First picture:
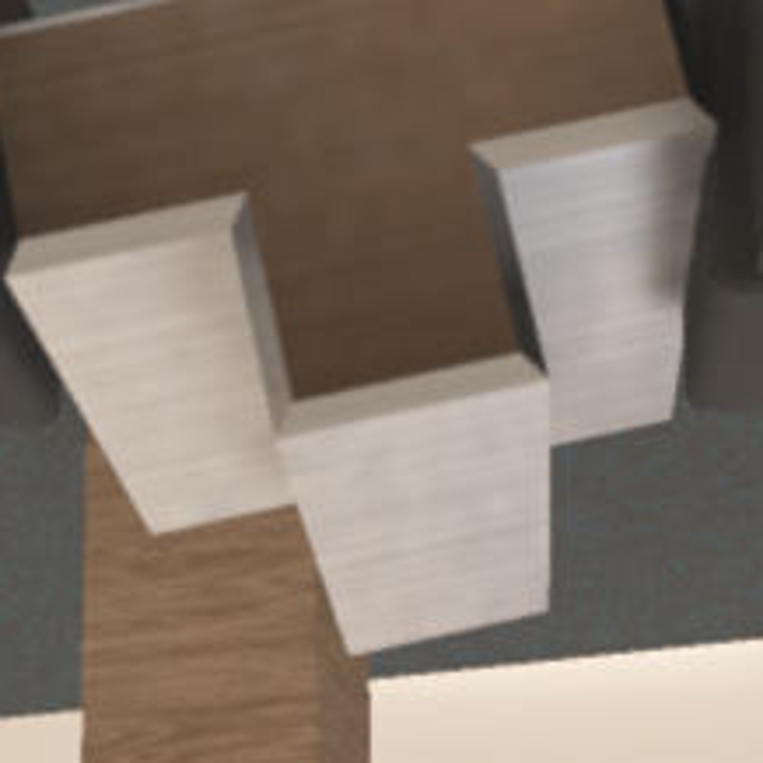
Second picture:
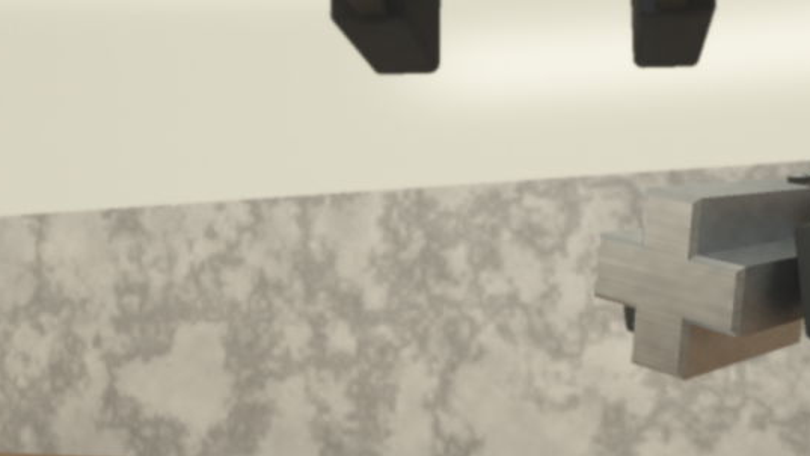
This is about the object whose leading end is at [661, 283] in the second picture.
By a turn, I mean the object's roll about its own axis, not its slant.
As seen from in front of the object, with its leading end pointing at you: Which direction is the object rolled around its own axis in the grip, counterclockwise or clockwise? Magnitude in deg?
clockwise, 11.7 degrees
